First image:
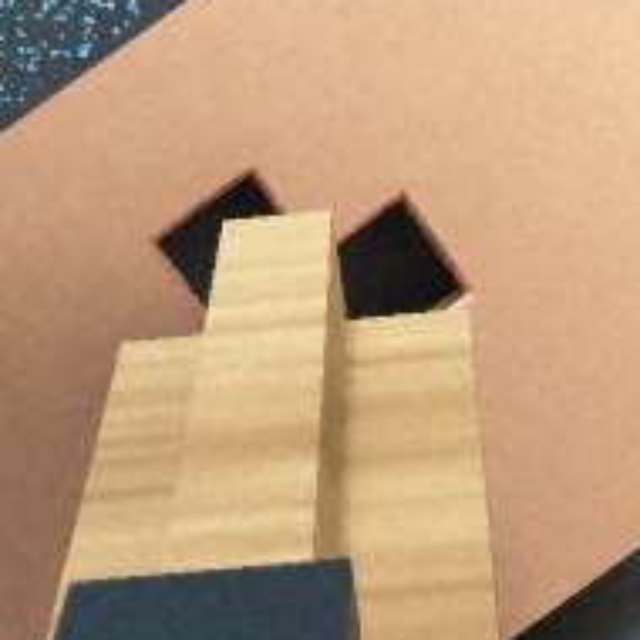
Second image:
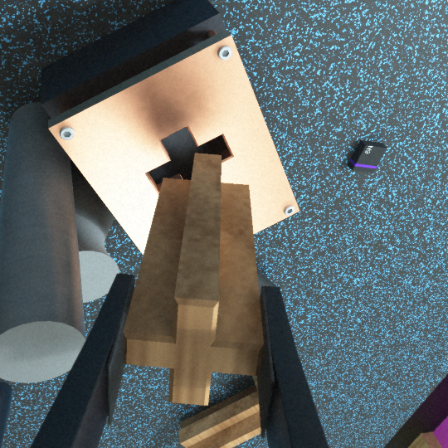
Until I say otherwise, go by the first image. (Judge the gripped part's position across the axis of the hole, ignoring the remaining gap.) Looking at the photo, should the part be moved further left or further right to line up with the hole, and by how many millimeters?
Further right, 1.7 mm
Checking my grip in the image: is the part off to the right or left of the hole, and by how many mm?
Left, 1.7 mm
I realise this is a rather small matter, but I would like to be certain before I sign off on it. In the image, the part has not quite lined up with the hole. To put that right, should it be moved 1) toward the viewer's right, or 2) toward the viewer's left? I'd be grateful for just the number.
1
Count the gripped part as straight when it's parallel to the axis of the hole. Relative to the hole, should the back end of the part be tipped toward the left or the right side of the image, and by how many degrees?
Toward the right side, 6 degrees
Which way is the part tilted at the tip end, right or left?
Right
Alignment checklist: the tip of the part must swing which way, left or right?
left
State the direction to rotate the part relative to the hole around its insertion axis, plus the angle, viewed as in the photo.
counterclockwise, 27°
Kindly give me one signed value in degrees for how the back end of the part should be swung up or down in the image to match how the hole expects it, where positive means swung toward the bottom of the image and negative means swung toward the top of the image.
-20°
